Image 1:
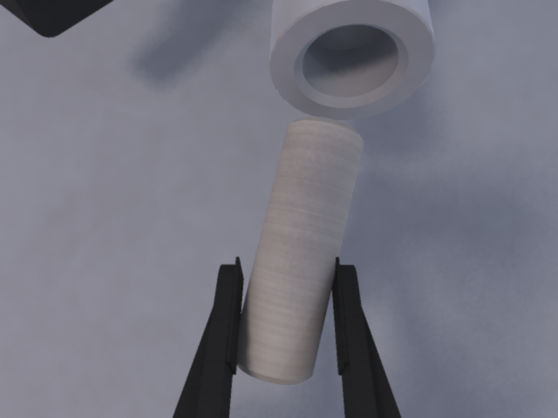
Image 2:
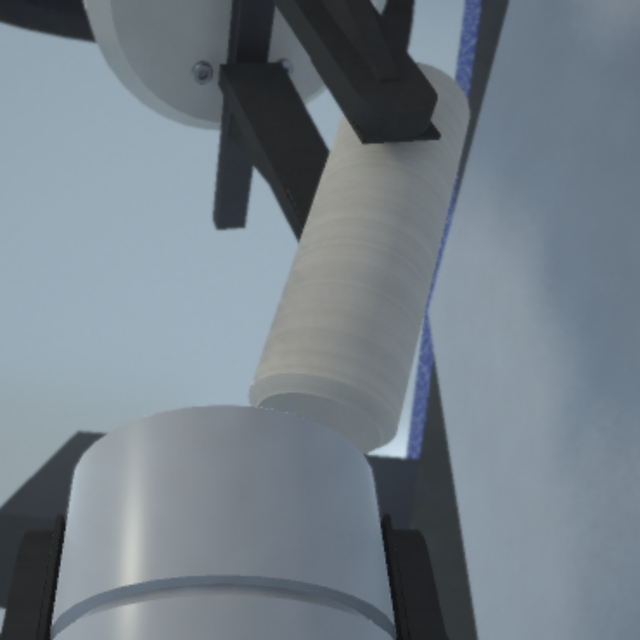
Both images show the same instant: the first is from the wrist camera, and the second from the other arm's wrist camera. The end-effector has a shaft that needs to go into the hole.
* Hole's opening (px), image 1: (349, 71)
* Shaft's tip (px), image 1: (326, 130)
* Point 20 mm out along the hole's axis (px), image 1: (354, 141)
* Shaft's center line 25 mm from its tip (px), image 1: (304, 222)
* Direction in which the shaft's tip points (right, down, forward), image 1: [0.23, -0.97, 0.11]
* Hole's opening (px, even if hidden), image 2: (223, 493)
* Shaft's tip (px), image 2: (317, 426)
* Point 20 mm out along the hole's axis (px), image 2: (223, 376)
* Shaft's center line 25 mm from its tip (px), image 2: (359, 280)
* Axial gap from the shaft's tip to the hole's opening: 8 mm
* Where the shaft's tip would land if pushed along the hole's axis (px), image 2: (322, 479)
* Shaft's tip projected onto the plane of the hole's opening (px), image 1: (325, 104)
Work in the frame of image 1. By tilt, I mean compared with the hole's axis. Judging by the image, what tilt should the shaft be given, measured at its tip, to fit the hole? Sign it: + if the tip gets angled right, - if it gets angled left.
-15°
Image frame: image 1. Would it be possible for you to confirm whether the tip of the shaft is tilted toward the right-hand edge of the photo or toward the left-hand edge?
It is tilted toward the right-hand edge.
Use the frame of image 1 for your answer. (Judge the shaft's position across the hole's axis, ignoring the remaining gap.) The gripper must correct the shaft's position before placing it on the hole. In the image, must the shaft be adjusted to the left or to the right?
To the right
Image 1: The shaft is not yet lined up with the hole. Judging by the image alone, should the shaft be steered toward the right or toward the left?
Toward the right
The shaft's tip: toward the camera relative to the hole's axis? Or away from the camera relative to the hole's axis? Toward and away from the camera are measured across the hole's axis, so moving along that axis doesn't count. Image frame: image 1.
Away
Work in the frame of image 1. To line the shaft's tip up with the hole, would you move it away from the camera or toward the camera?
Toward
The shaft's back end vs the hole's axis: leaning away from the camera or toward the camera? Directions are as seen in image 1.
Away
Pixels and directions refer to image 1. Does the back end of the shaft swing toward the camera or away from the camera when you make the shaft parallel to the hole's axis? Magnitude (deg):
15° toward
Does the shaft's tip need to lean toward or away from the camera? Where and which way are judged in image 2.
It needs to lean toward the camera.
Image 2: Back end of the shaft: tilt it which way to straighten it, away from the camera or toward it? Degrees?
Away from the camera, 10°
